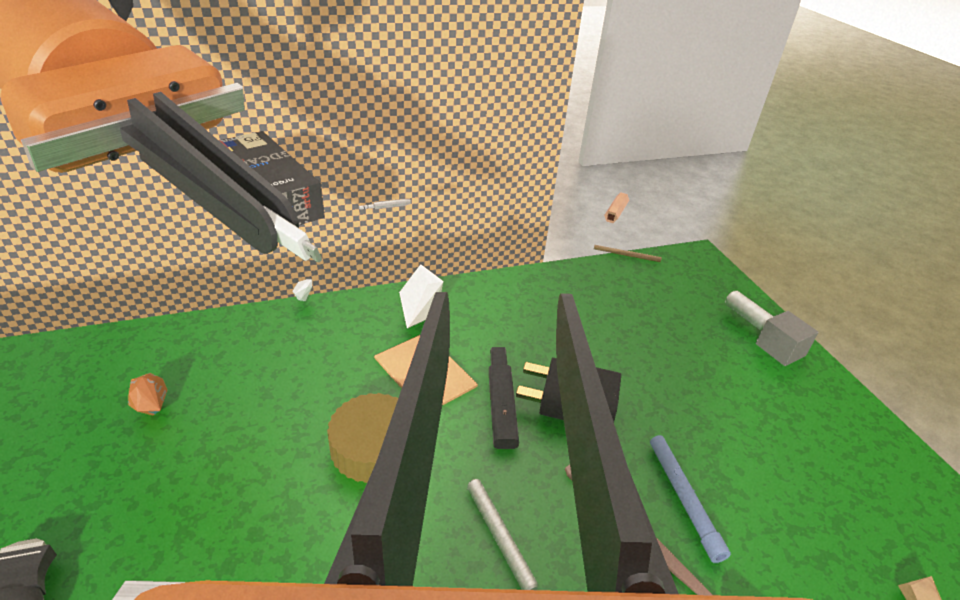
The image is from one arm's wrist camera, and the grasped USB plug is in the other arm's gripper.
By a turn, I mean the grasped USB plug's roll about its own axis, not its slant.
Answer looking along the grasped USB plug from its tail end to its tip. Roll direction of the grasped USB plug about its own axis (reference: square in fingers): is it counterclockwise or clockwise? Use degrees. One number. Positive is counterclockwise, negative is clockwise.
-16
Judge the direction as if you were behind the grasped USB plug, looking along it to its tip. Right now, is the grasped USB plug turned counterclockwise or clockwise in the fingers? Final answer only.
Clockwise
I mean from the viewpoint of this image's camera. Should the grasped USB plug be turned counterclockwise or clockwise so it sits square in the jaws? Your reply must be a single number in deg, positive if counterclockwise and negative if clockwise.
-16
